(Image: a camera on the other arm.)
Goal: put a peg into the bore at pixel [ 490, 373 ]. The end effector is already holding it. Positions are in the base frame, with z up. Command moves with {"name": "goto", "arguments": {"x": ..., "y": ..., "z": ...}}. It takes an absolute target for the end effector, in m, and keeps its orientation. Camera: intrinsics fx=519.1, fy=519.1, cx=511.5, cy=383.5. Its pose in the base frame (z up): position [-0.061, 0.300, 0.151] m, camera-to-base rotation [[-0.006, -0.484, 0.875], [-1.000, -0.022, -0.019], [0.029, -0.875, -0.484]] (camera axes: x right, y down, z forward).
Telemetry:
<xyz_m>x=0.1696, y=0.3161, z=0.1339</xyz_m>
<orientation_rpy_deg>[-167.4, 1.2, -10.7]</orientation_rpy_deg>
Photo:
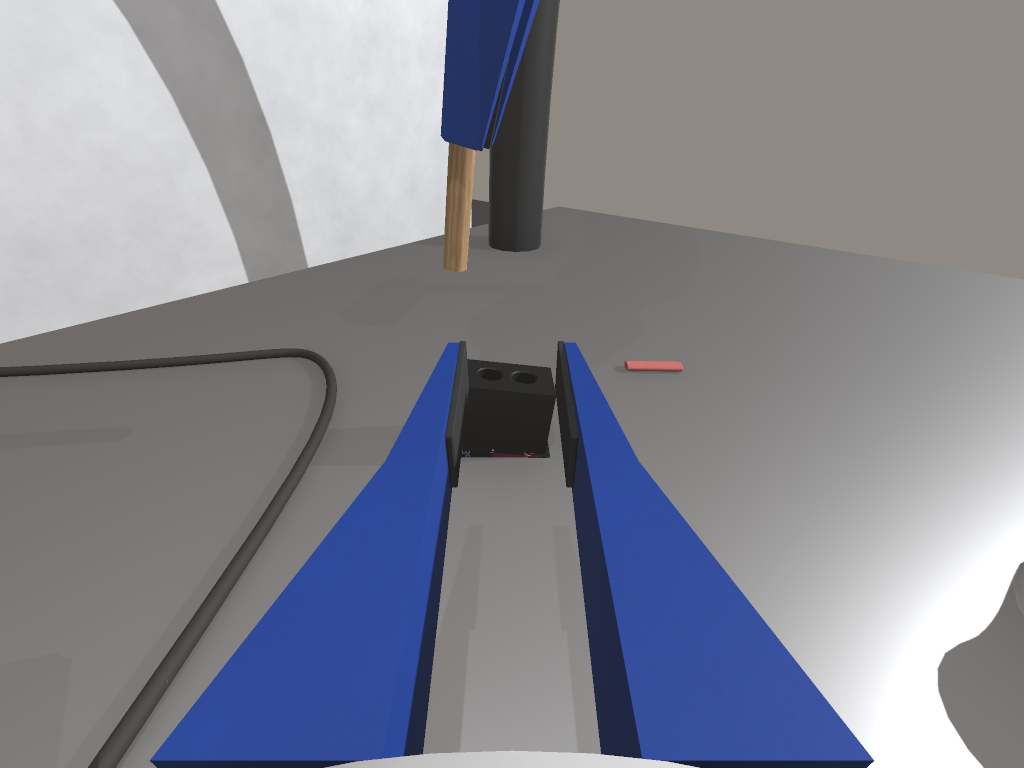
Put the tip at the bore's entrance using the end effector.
{"name": "goto", "arguments": {"x": 0.1528, "y": 0.2988, "z": 0.0881}}
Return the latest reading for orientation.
[-167.4, 1.2, -10.7]
